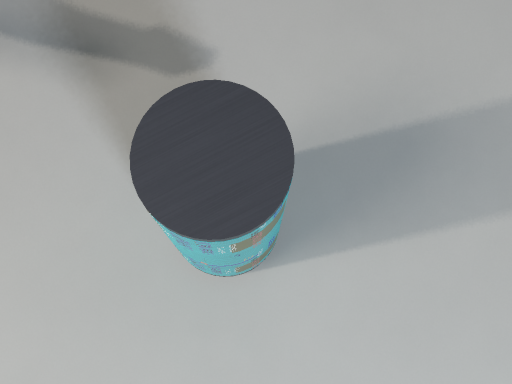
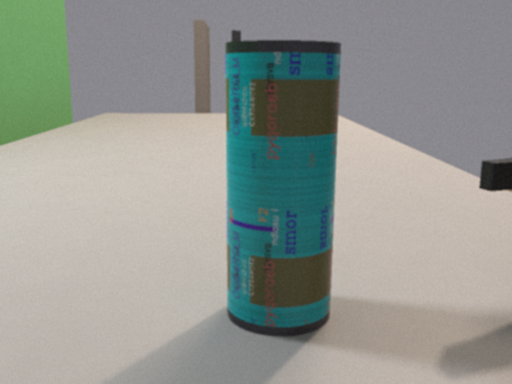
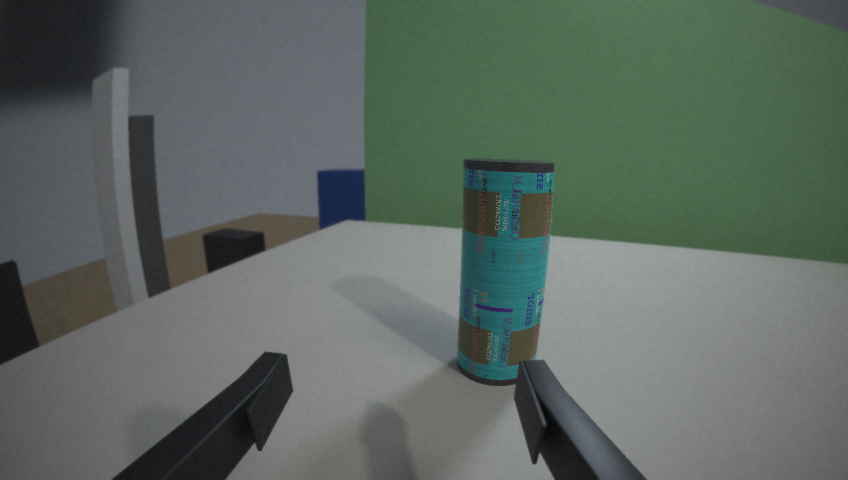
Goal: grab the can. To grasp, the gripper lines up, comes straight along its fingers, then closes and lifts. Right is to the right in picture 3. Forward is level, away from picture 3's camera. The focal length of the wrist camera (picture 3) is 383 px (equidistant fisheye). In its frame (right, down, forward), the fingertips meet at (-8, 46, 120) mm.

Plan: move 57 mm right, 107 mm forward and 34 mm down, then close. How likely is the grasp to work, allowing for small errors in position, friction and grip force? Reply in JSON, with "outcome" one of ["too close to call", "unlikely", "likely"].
{"outcome": "likely"}

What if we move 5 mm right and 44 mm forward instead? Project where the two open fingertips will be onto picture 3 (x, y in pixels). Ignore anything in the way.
(331, 318) and (505, 321)

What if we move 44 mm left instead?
(186, 359) and (382, 381)

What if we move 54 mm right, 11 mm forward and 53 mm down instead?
(442, 462) and (609, 449)
